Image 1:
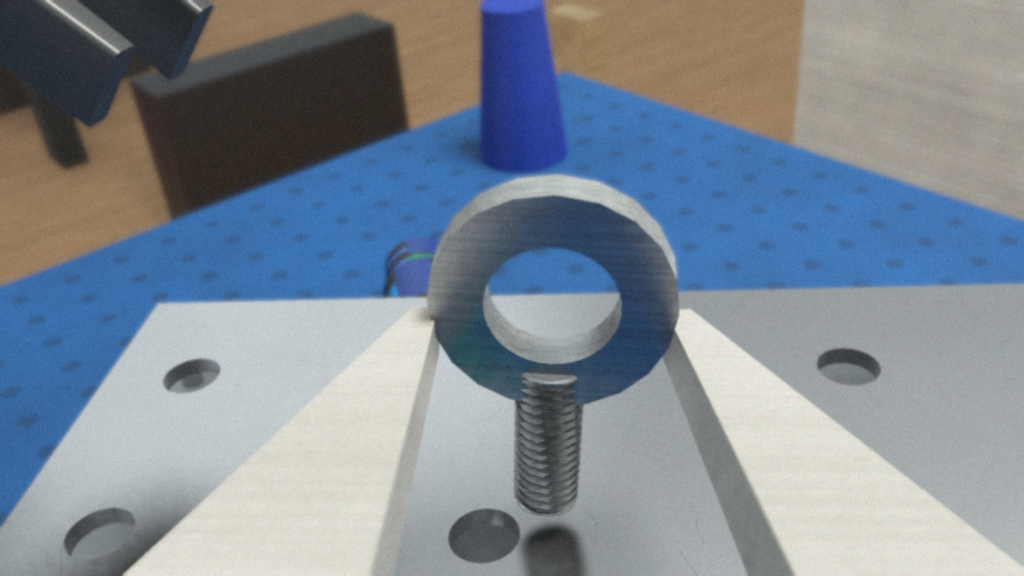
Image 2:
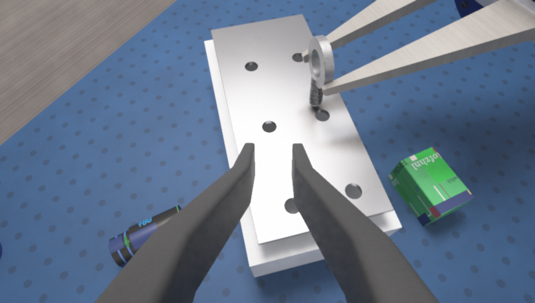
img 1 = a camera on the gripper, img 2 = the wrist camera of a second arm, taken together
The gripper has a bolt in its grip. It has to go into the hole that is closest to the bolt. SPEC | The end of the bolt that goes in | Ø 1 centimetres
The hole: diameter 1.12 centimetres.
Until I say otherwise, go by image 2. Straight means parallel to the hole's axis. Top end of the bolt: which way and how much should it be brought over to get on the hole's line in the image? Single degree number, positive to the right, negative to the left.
3°

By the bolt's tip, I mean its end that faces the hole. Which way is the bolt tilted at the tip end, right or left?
Right

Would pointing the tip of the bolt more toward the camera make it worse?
Yes

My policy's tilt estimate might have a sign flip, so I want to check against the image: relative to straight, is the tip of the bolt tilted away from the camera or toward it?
The tip is tilted toward the camera.

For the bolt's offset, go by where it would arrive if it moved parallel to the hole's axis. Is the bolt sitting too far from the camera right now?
Yes

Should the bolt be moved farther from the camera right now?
No
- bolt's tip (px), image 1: (545, 495)
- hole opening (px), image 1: (484, 535)
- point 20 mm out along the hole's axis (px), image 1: (470, 436)
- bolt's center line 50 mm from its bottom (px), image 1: (556, 204)
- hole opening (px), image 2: (322, 115)
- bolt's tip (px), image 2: (315, 101)
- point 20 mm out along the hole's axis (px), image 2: (326, 98)
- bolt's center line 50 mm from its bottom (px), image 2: (322, 44)
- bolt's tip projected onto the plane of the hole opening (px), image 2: (314, 106)
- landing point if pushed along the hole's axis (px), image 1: (547, 520)

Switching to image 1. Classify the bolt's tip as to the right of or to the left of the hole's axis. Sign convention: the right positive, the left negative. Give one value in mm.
10.0

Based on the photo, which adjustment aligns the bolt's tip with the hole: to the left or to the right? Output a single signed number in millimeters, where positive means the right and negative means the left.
-10.0

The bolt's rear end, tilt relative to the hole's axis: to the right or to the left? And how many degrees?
right, 5°

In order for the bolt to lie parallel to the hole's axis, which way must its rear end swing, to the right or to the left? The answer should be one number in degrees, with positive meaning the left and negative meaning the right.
5

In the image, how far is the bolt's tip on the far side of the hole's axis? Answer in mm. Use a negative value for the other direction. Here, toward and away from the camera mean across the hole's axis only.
1.4

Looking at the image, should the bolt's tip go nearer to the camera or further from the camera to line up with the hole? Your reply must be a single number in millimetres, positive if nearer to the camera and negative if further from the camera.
1.4
